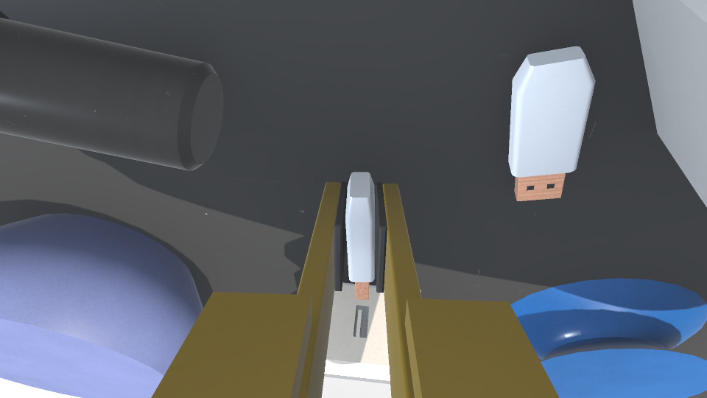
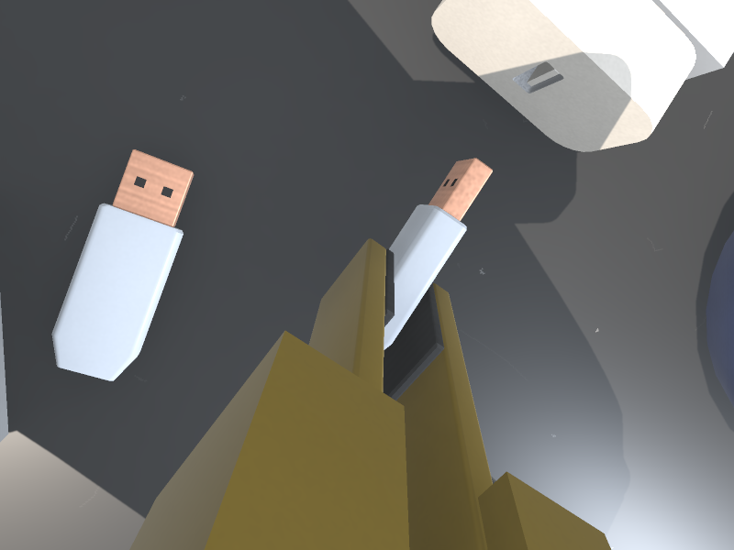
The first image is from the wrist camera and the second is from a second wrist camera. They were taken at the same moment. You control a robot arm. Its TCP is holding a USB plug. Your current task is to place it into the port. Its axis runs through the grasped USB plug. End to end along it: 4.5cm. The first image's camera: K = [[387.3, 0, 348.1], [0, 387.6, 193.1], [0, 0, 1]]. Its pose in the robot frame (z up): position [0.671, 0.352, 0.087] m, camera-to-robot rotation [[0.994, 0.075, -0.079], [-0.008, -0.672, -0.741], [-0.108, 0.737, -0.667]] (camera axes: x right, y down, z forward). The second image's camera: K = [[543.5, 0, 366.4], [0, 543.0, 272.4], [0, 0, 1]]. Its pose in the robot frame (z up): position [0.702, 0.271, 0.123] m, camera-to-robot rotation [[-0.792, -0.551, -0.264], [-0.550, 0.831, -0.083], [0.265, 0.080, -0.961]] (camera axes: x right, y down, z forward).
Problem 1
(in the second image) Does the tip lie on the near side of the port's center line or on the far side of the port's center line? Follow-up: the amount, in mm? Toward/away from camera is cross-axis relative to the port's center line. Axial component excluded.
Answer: 3.6 mm to the far side

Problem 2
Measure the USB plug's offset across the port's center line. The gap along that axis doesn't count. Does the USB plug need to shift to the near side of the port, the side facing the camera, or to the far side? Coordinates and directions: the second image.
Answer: near

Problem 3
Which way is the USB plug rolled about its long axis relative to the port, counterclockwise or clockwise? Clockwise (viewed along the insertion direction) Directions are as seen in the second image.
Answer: Counterclockwise

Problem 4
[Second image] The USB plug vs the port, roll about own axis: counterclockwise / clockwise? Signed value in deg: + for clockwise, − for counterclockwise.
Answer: -4

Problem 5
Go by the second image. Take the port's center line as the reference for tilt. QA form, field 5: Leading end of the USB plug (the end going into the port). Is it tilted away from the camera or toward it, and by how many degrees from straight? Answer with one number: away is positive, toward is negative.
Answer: -7°

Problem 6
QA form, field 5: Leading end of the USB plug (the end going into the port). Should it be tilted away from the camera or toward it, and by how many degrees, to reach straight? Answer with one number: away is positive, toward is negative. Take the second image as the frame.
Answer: 7°

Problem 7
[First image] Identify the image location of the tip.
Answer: (362, 285)

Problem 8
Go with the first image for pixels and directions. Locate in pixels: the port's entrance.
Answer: (361, 321)

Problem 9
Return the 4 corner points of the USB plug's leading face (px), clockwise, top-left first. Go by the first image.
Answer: (356, 271), (369, 271), (369, 300), (355, 300)

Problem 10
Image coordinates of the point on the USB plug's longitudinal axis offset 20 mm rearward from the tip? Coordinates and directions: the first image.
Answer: (361, 246)

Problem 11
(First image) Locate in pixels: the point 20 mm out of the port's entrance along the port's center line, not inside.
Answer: (362, 295)

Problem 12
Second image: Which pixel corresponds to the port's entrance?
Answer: (536, 78)

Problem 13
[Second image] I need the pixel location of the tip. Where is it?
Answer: (474, 165)

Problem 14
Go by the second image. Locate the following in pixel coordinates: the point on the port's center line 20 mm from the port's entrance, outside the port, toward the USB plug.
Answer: (483, 160)

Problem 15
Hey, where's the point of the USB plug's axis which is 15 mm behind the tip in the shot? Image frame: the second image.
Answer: (433, 227)

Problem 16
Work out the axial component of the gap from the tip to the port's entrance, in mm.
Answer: 20.5

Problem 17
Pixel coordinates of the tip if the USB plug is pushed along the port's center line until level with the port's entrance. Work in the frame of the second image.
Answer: (527, 84)

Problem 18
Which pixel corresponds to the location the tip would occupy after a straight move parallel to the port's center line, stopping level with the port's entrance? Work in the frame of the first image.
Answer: (361, 311)
